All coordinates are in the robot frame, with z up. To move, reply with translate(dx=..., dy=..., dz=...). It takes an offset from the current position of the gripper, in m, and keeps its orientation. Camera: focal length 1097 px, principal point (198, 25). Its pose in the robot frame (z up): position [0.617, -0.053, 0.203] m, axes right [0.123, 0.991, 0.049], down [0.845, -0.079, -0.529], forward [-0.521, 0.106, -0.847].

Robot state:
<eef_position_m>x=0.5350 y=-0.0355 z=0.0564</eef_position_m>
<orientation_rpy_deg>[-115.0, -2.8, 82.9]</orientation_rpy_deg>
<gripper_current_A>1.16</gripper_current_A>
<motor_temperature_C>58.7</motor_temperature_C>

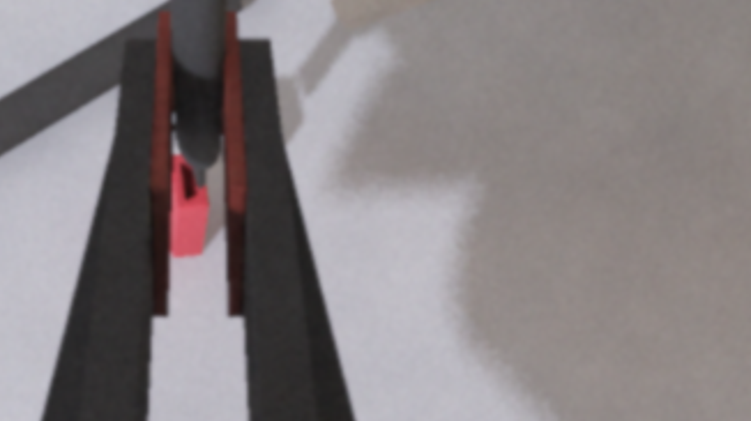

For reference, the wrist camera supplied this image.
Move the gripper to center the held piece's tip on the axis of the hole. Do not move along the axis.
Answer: translate(dx=0.0000, dy=-0.0014, dz=0.0000)
